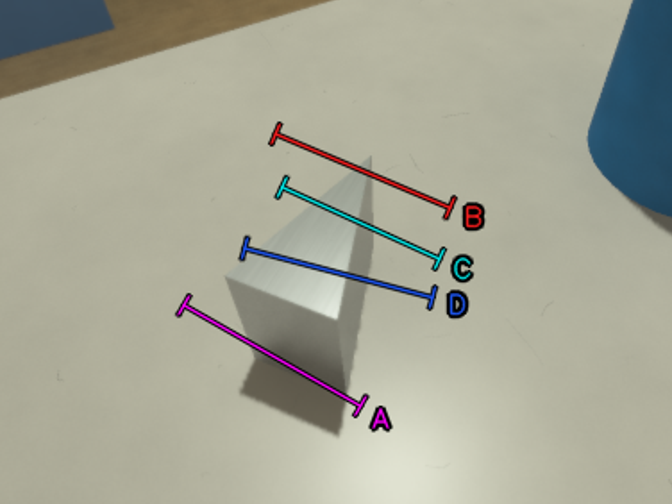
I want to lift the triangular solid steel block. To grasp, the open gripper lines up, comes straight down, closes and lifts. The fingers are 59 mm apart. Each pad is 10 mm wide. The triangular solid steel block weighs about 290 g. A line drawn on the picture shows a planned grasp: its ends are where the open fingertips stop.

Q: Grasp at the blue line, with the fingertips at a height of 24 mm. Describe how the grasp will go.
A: It's held firmly, and lifts cleanly.
